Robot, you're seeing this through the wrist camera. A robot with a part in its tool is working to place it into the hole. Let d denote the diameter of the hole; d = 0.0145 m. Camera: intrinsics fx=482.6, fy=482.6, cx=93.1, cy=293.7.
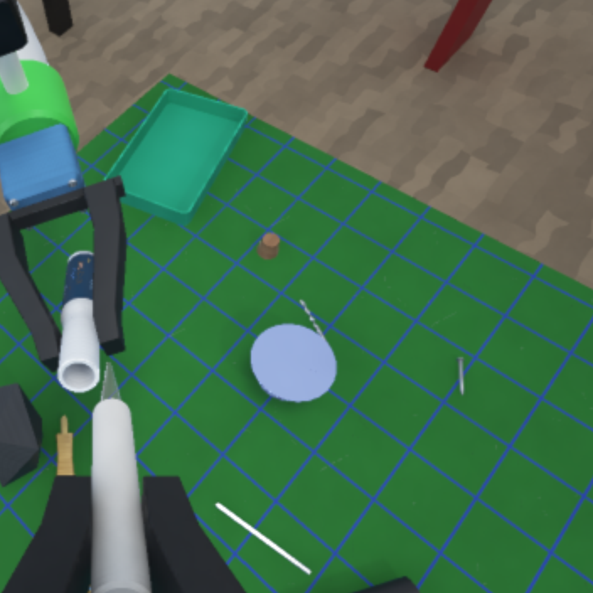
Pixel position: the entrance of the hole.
(78, 376)
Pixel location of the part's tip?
(109, 363)
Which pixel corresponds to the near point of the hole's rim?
(78, 362)
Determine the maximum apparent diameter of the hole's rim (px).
33
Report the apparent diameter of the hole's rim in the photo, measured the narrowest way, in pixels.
26
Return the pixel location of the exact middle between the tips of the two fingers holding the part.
(116, 505)
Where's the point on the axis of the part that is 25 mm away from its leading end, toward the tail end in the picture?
(110, 394)
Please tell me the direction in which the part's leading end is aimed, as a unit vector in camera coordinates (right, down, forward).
[0.01, -0.33, 0.94]
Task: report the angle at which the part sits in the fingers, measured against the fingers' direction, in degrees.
0
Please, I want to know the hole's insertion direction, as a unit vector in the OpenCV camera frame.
[0.00, -0.48, 0.88]
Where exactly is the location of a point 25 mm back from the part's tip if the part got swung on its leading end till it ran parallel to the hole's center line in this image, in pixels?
(110, 403)
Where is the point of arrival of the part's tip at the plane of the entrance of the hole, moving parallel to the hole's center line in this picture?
(108, 361)
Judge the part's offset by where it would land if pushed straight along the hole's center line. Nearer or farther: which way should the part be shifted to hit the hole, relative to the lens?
Farther
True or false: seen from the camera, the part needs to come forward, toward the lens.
False
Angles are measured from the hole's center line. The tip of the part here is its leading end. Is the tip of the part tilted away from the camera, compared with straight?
Yes
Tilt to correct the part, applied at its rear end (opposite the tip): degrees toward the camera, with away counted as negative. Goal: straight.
-9°
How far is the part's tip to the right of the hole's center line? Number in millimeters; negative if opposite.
13
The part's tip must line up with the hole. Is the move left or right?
left
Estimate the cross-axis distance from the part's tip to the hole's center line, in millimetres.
15
